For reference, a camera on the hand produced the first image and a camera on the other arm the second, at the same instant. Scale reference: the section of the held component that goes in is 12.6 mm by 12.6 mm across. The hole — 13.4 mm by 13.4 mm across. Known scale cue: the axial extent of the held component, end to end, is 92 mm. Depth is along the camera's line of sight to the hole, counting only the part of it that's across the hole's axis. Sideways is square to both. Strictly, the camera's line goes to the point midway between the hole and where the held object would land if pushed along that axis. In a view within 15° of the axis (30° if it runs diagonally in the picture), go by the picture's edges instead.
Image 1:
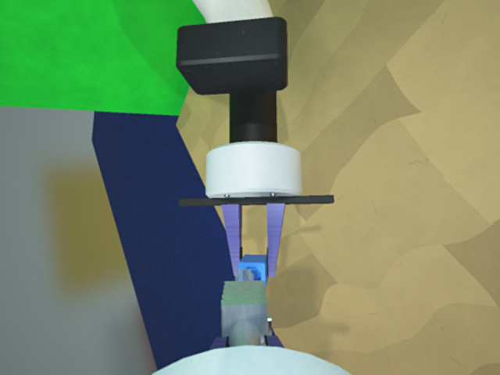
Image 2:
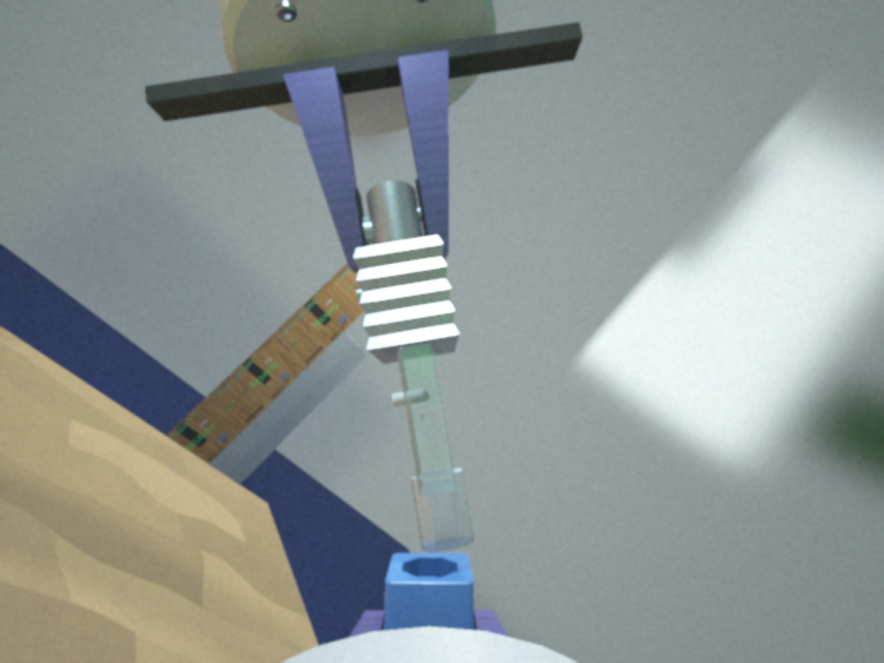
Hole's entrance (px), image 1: (251, 276)
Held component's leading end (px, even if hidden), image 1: (244, 278)
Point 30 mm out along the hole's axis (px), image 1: (244, 291)
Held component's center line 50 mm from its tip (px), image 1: (244, 313)
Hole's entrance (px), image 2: (430, 566)
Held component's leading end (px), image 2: (448, 544)
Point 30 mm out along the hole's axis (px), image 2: (431, 440)
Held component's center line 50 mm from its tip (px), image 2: (415, 344)
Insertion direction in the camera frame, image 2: [-0.01, 0.99, -0.13]
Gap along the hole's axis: 5.2 mm
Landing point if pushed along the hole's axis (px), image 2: (447, 566)
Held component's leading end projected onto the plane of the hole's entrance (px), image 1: (245, 275)

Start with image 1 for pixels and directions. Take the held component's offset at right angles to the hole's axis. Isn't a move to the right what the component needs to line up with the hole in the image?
Yes

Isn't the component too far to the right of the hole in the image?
No

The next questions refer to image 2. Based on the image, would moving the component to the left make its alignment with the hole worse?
No
